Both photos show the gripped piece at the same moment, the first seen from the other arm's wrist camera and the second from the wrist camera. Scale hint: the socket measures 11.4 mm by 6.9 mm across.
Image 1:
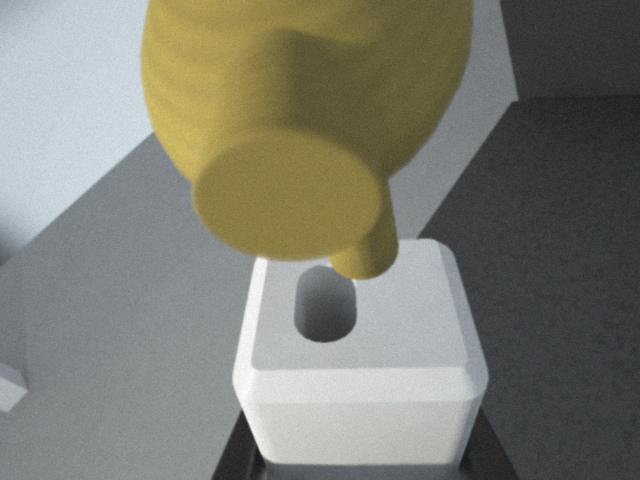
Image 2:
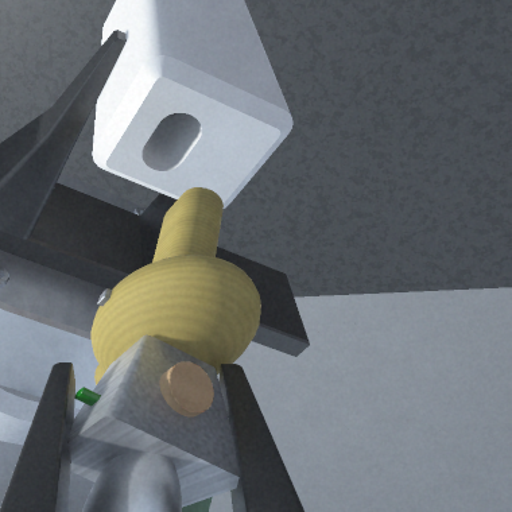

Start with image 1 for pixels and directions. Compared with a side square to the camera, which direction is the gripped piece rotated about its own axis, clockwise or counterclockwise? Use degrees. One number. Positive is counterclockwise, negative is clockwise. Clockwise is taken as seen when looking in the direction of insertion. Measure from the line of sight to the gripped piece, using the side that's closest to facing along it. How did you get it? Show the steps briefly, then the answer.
Across its leading end, its midline runs from [330, 237] to [394, 226]
Square to the camera, that would run from [331, 240] to [393, 223]
So it's rolled about 7° clockwise
=> -7
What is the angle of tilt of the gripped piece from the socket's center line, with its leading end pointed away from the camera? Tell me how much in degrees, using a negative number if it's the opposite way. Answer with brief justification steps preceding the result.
If it were straight, the gripped piece would be seen about 49° from end-on
It's seen about 39° from end-on
Its back end leans 49 - 39 = 10° toward the camera, so its leading end points away from the camera
=> 10
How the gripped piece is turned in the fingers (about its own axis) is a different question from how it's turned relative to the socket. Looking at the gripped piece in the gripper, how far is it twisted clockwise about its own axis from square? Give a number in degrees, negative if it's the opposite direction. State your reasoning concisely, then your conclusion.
Across its leading end, its midline runs from [330, 237] to [394, 226]
Square in the fingers, that would run from [334, 248] to [388, 215]
So it's rolled about 28° clockwise
=> 28
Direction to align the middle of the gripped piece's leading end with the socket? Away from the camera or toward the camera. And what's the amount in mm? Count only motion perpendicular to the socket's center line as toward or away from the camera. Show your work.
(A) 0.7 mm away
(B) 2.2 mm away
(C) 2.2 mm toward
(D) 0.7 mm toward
Image 1: leading end at [362, 232], socket at [325, 299]
Image 2: leading end at [193, 210], socket at [171, 143]
Let g be the gap along the axis, d the offset away from image 1's camera, and s the offset to the right in image 1
s ≈ 4.0 mm
In image 1 it looks 5.6 mm out along the axis: 0.65 g + 0.76 d - 0.05 s = 5.6
In image 2 it looks 9.9 mm out along the axis: 0.57 g - 0.69 d + 0.45 s = 9.9
Solving: g = 11.5 mm, d = -2.2 mm
=> B
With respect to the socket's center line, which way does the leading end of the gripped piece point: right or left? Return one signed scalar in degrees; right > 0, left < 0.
9
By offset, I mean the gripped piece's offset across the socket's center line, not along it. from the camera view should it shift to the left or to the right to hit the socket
to the left
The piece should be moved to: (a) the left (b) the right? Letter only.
a
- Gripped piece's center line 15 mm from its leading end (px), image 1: [323, 87]
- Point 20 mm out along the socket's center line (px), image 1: [308, 139]
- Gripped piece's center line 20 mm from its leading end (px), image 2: [168, 328]
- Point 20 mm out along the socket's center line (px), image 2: [179, 231]
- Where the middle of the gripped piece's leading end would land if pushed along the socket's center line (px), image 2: [187, 162]
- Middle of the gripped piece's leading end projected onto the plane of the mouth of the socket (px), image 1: [363, 313]
